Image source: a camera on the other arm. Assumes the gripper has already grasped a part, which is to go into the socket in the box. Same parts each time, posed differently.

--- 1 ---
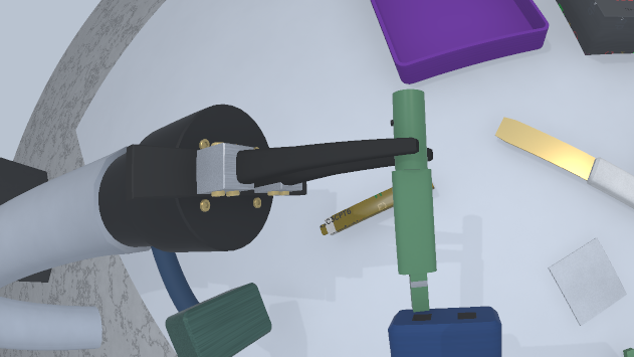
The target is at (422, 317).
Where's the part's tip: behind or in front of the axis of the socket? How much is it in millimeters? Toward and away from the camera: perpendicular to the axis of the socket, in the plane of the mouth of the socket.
3.6 mm behind
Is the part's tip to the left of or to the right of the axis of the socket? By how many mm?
0.3 mm left
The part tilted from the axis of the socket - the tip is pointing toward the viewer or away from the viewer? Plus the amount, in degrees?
0.0 degrees
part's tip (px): (420, 308)
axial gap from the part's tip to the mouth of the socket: 1.9 mm

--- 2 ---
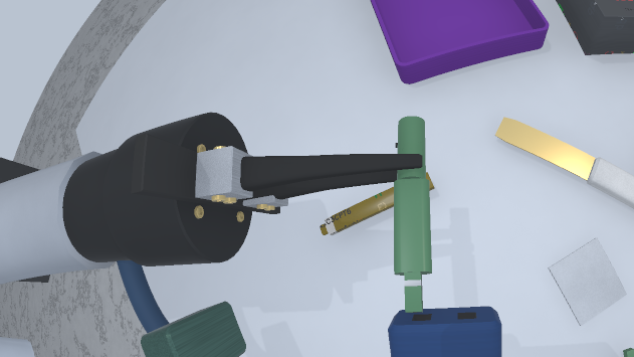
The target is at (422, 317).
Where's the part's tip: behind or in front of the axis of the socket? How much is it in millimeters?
0.4 mm behind
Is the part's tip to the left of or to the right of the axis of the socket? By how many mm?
2.4 mm left
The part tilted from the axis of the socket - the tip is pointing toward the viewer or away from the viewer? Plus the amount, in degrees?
21.3 degrees toward
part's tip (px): (414, 312)
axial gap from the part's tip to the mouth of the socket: 1.9 mm

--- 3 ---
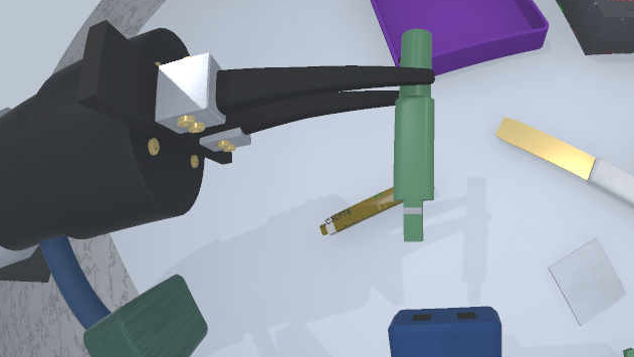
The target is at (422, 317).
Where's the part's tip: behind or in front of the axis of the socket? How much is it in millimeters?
0.9 mm in front
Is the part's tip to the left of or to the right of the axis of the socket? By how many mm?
0.9 mm left
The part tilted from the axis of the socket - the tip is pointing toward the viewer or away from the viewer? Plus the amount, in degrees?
5.7 degrees toward
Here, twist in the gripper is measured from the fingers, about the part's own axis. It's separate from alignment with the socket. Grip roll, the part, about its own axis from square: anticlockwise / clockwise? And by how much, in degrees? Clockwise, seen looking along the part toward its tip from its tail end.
20.9 degrees clockwise
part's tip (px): (413, 241)
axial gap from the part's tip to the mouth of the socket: 26.1 mm

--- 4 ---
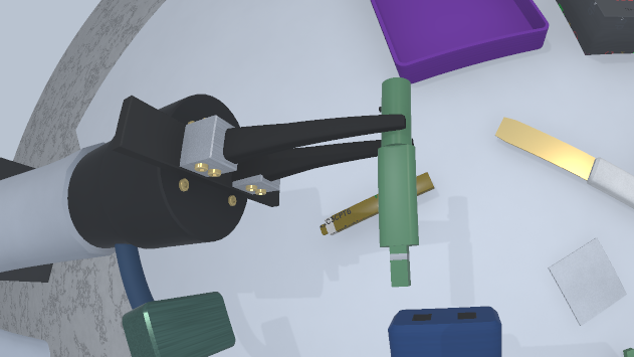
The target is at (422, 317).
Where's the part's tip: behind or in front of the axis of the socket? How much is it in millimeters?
0.4 mm in front
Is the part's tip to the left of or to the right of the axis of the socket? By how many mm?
6.0 mm left
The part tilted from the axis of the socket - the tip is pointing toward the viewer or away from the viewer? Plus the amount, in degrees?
12.5 degrees toward
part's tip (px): (401, 286)
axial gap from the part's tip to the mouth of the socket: 11.5 mm

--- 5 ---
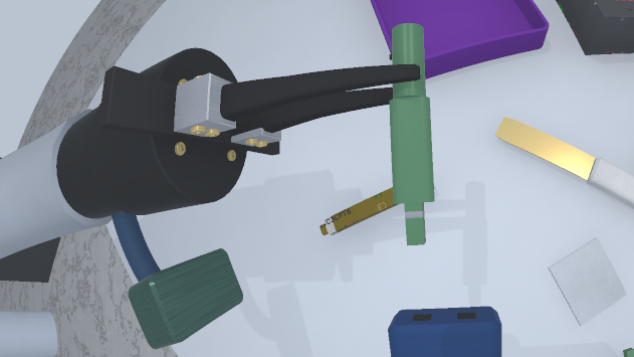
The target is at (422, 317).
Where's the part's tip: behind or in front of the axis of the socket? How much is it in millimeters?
0.0 mm
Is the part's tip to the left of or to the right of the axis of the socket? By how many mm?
0.0 mm
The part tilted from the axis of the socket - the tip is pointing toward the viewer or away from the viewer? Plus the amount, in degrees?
0.0 degrees
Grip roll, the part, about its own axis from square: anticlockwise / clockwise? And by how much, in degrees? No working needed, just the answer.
0.0 degrees
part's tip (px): (416, 244)
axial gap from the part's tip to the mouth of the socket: 25.1 mm

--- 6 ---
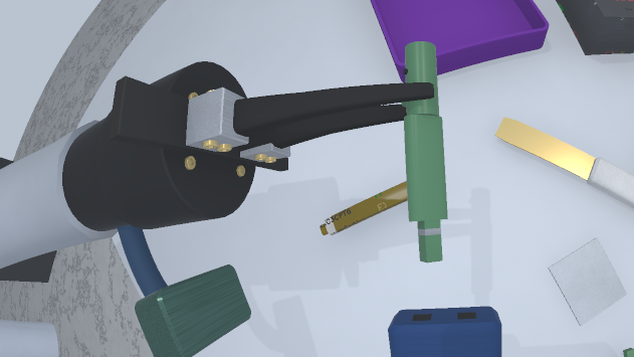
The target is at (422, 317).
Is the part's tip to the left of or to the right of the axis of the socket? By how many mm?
4.3 mm right
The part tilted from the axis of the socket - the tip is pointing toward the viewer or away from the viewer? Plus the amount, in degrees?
2.8 degrees toward
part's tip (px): (431, 261)
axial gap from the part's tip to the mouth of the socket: 19.2 mm

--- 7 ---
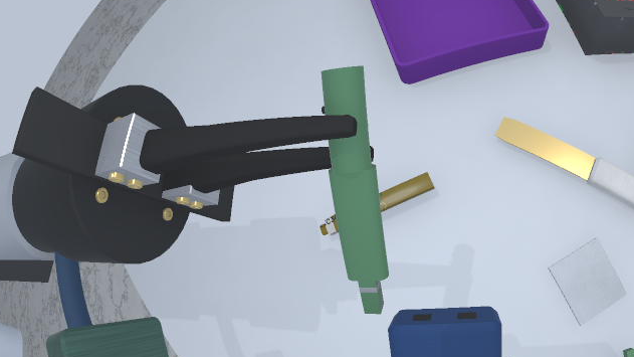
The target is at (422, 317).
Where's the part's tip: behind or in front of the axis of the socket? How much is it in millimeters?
0.8 mm in front
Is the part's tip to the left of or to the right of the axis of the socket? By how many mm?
15.6 mm left
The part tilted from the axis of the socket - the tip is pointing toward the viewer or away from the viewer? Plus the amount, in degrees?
20.3 degrees away
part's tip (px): (374, 308)
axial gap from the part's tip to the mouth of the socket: 4.8 mm

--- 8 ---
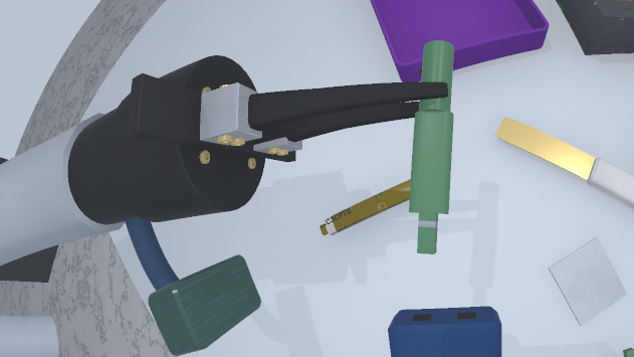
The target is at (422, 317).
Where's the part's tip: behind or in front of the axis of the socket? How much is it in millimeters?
2.0 mm behind
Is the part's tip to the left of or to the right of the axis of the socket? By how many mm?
3.1 mm right
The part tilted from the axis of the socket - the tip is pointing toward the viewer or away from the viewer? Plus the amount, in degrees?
3.8 degrees toward
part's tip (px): (426, 253)
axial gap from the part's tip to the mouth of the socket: 21.5 mm
